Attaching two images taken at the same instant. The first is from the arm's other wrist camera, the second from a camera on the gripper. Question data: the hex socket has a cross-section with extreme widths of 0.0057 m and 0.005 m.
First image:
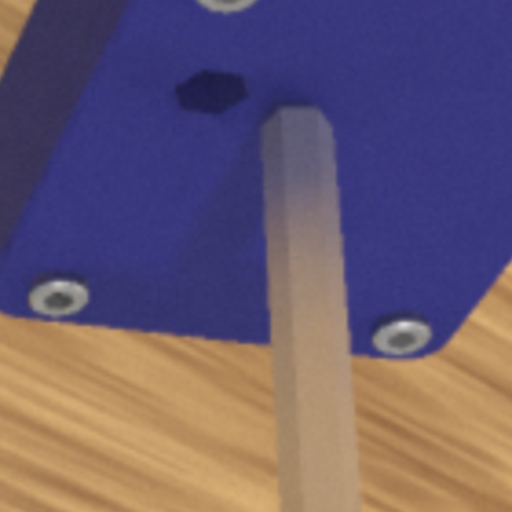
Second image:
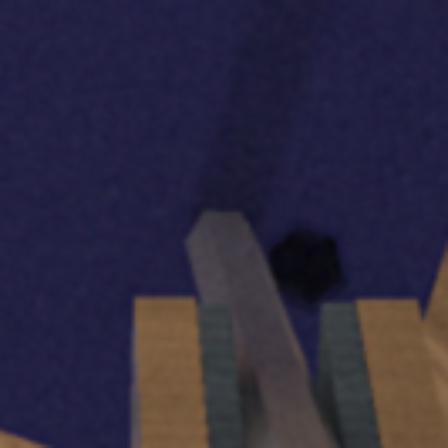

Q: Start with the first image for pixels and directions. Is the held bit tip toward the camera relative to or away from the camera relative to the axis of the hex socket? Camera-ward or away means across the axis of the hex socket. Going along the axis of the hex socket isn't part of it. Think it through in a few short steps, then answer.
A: Tip at (296, 125), hex socket at (212, 98)
Gap along the axis ≈ 1.6 mm
Pushed straight in, it lands at (293, 108)
Its miss has a component of 20.8 px away from the camera
Scale that way ≈ 8.27 px/mm
Offset = 20.8 / 8.27 = 2.5 mm
Final answer: away
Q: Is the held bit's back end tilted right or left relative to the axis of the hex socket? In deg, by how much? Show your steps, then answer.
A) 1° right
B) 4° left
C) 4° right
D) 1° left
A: Tip at (296, 125)
30 mm back along its center line: (318, 467)
If it were straight, that would be at (353, 492)
The difference has a component of 32.0 px left
At about 15.49 px/mm, that's 32.0 / 15.49 = 2.1 mm
Its back end leans asin(2.1 / 30) = 4° that way, so its tip points right
Final answer: B
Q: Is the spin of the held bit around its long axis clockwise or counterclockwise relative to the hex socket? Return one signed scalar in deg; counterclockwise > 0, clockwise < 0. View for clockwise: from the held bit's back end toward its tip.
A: 18
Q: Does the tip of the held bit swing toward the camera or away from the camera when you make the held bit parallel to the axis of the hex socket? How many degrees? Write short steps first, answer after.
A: Tip at (296, 125)
30 mm back along its center line: (318, 467)
If it were straight, that would be at (353, 492)
The difference has a component of 25.8 px toward the camera
At about 7.44 px/mm, that's 25.8 / 7.44 = 3.5 mm
Its back end leans asin(3.5 / 30) = 7° that way, so its tip points away from the camera
Final answer: toward, 7°
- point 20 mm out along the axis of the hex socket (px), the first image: (243, 333)
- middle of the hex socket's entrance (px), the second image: (305, 265)
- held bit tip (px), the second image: (221, 241)
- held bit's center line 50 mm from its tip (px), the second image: (282, 427)
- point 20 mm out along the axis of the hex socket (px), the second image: (309, 296)
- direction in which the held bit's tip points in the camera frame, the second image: [0.02, -0.03, 1.00]
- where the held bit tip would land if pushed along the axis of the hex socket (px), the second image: (221, 239)
